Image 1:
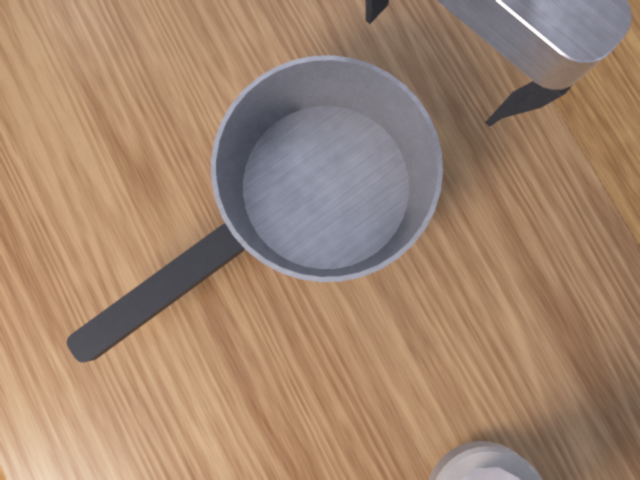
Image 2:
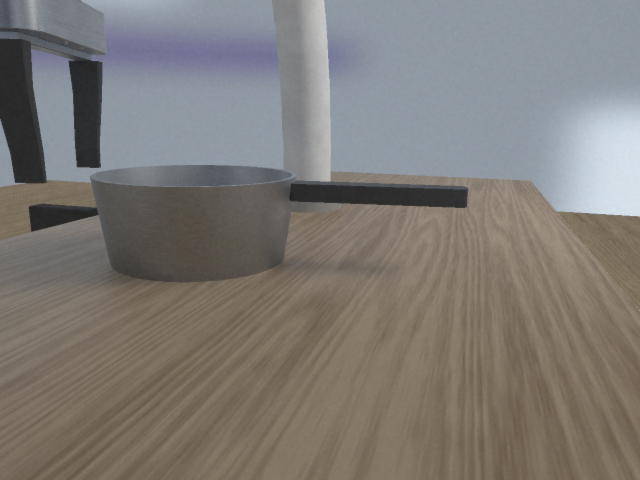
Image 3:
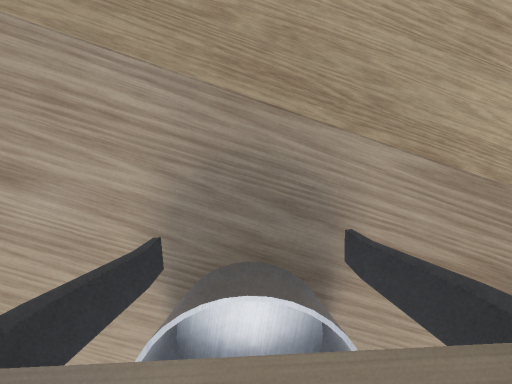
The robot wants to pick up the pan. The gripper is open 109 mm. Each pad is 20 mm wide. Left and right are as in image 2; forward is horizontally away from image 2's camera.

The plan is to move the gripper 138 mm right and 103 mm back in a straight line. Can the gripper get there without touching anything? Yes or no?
No
